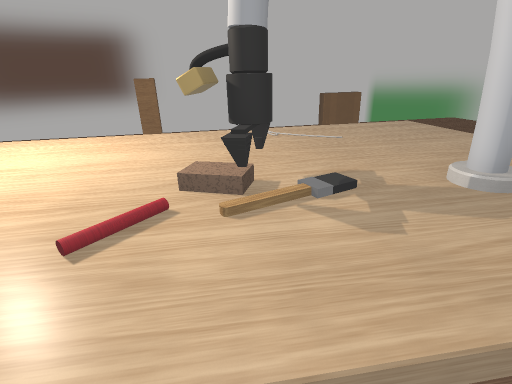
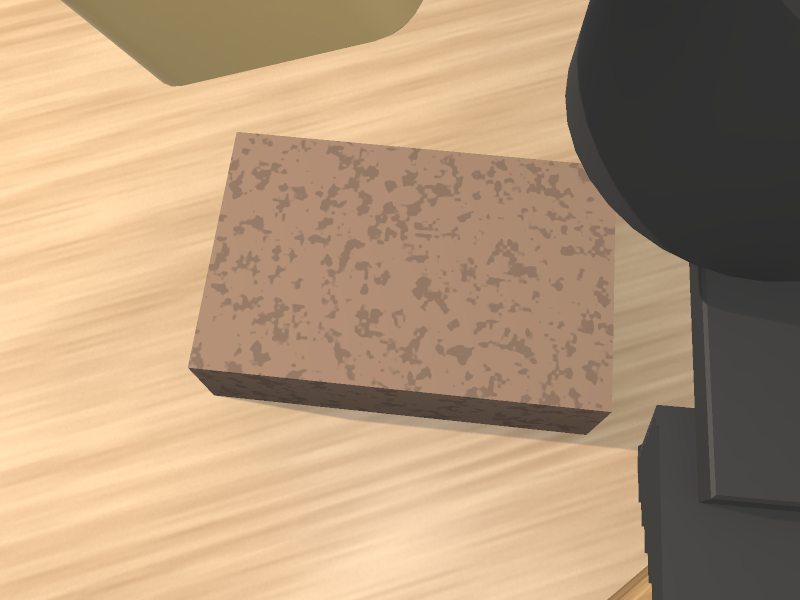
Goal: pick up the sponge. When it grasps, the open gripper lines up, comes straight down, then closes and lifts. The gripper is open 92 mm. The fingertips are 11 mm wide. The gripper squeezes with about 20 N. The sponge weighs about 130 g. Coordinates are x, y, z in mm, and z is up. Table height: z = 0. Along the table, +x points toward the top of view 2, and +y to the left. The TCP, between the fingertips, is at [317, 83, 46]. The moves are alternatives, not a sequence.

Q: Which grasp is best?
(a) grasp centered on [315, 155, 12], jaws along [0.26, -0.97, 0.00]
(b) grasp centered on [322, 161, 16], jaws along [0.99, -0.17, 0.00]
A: (b)

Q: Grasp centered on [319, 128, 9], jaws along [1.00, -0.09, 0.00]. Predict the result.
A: It's held firmly, and lifts cleanly.

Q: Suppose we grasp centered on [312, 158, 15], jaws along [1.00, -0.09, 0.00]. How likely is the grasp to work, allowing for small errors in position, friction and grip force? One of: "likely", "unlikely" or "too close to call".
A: likely

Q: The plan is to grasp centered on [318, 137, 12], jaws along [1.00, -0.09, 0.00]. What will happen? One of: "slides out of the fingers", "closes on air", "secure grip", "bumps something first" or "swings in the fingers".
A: secure grip

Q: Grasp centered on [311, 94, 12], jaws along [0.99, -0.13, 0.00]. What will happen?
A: It's held firmly, and lifts cleanly.

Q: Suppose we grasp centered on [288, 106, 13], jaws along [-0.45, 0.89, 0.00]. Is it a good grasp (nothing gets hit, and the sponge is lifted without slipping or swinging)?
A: No

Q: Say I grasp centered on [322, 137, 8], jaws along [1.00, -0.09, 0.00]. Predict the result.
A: It's held firmly, and lifts cleanly.

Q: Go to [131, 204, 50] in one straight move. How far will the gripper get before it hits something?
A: All the way
